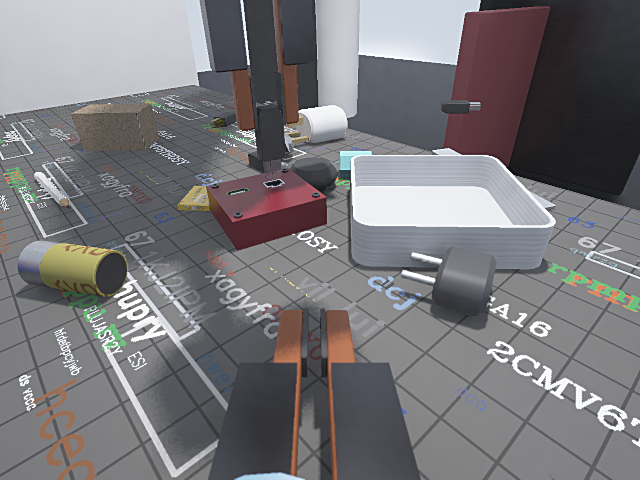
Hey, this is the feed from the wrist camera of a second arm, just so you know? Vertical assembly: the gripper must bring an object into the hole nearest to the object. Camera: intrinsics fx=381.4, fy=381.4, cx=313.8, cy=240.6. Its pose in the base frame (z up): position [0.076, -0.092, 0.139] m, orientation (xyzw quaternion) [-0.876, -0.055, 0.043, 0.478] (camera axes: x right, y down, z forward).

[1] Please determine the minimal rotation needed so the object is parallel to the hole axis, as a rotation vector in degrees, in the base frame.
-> [0, 0, 0]
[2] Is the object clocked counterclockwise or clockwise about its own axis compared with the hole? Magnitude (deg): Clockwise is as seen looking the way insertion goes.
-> Hard to tell from this view: probably between 13 degrees clockwise and 17 degrees counterclockwise. A closer look or another angle would help.
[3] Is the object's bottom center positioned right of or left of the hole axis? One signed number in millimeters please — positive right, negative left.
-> 0.3
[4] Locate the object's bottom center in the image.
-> (273, 176)
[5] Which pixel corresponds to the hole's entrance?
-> (273, 183)
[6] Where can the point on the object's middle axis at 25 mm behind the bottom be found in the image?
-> (270, 143)
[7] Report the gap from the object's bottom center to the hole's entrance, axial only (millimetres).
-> 5.7
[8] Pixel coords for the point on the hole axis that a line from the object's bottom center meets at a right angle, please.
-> (273, 176)
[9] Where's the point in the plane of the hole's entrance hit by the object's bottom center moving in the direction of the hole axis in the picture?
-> (274, 183)
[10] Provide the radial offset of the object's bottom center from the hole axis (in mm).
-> 1.0
